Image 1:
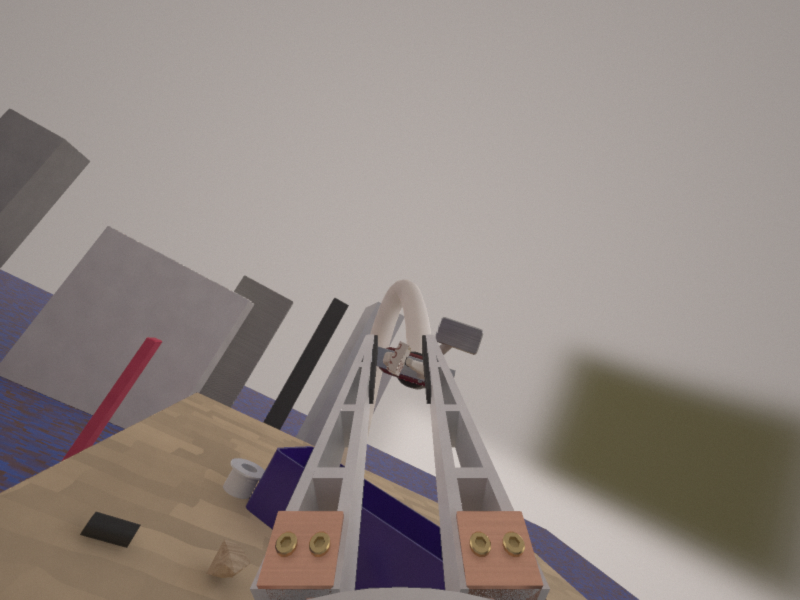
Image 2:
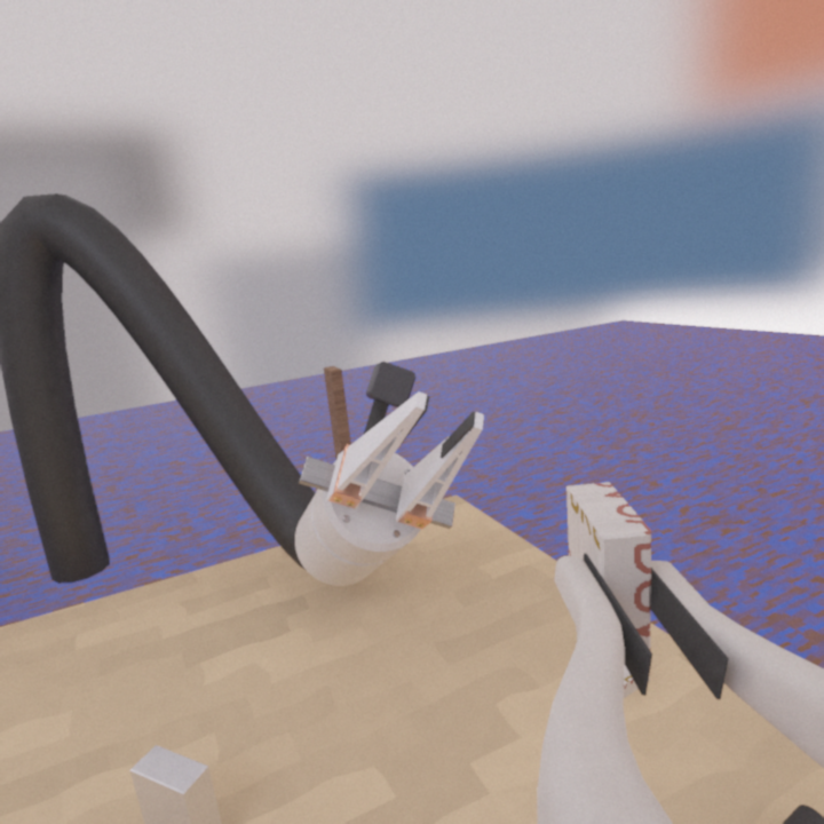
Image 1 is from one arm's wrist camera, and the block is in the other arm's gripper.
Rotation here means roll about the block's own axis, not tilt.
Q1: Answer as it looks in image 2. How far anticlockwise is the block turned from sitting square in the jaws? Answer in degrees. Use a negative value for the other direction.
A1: 9
